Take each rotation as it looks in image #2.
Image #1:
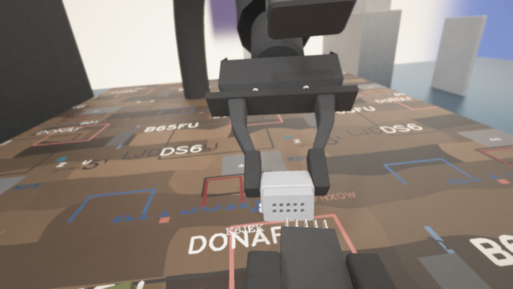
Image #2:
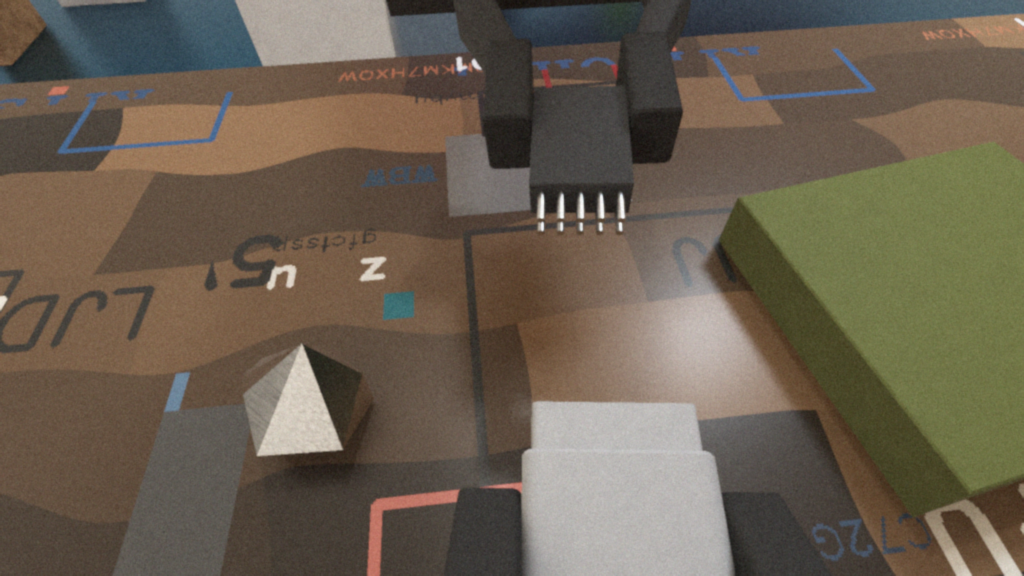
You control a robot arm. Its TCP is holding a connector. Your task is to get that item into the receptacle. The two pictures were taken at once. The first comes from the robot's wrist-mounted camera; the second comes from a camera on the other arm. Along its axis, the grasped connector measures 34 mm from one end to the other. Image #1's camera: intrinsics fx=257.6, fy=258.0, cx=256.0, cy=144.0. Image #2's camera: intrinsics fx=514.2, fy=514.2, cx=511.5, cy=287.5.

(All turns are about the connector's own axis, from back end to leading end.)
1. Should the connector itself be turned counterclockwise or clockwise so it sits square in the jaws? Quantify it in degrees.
0.0°
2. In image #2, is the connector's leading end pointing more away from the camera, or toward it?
toward
